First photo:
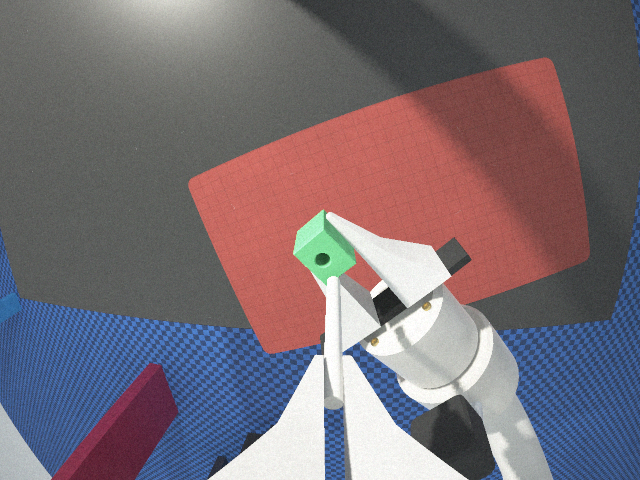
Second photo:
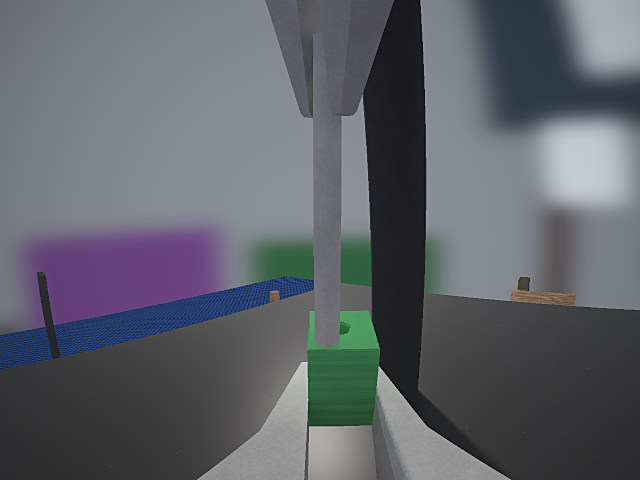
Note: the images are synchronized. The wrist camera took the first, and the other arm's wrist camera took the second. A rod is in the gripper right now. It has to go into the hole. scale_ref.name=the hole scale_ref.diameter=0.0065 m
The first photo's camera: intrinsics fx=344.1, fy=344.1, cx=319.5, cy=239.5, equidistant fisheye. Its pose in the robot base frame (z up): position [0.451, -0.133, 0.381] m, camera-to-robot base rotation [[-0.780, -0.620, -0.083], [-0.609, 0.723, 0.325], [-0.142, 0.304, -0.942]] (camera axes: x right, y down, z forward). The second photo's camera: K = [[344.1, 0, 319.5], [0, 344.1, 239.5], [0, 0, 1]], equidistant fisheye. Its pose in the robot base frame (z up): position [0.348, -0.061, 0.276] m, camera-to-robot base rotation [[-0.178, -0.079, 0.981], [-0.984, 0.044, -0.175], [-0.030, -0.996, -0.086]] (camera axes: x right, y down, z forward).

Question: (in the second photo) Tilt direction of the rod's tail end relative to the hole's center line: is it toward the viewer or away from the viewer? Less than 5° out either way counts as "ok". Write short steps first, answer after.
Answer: If it were straight, the rod would be seen about 59° from end-on
It's seen about 61° from end-on
Its tail end leans 61 - 59 = 2° away from the viewer, so its leading end points toward the viewer
Answer: ok
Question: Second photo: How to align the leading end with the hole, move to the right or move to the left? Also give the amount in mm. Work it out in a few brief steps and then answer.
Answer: Leading end at (327, 341), hole at (337, 327)
Gap along the axis ≈ 2.1 mm
Pushed straight in, it lands at (326, 348)
Its miss has a component of 9.8 px to the left
Scale that way ≈ 4.02 px/mm
Offset = 9.8 / 4.02 = 2.4 mm
Answer: 2.4 mm right
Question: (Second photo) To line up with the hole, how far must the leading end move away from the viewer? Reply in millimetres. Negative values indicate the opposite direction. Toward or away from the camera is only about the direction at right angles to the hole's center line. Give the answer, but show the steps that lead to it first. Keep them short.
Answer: The second photo: leading end at (327, 341), hole at (337, 327)
The first photo: leading end at (333, 282), hole at (322, 260)
Let g be the gap along the axis, d the offset away from the second photo's camera, and s the offset to the right in the second photo
s ≈ -2.4 mm
In the second photo it looks -3.1 mm out along the axis: 0.88 g + 0.48 d + 0.01 s = -3.1
In the first photo it looks 9.4 mm out along the axis: 0.46 g - 0.68 d - 0.57 s = 9.4
Solving: g = 2.2 mm, d = -10.4 mm
Answer: 10.4
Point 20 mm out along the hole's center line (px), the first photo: (322, 284)
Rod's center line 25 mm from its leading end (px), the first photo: (333, 315)
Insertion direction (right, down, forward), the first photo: [0.01, -0.40, 0.92]
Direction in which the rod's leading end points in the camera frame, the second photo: [0.00, 0.98, 0.22]
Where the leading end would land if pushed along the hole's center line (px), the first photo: (333, 279)
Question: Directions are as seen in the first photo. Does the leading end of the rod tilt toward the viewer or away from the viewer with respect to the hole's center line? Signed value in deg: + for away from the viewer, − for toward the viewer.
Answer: 1
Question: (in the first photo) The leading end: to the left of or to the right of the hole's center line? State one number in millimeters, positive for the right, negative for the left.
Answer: 4.4
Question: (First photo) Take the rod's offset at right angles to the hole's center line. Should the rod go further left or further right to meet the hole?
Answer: left
